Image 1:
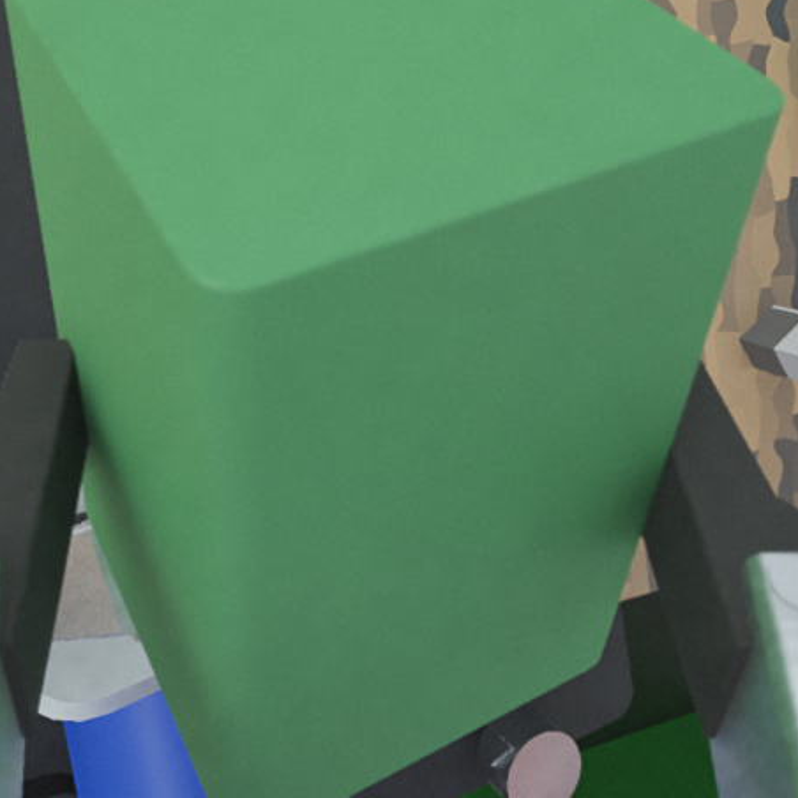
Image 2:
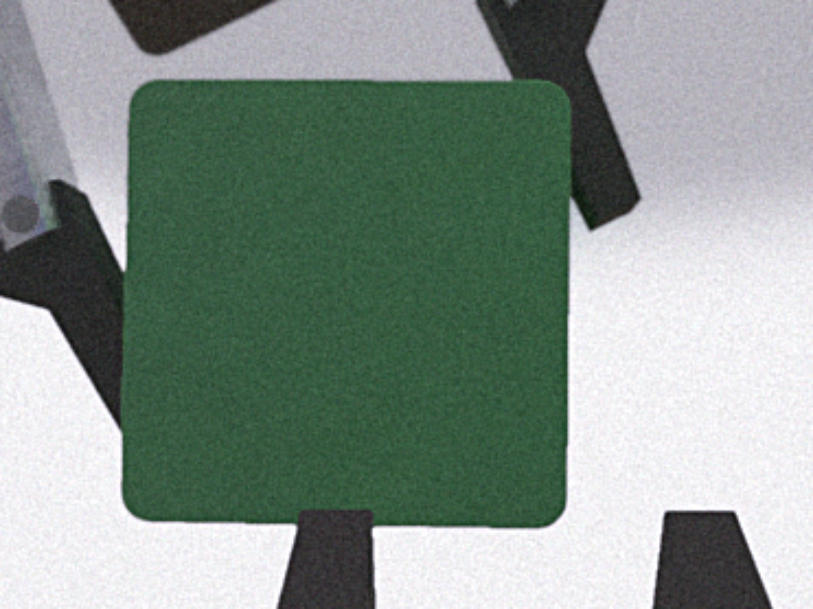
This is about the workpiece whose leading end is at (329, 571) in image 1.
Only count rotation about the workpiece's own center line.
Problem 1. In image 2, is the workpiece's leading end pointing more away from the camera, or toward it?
toward

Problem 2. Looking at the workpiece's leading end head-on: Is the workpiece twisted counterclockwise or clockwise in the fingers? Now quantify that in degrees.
clockwise, 27°
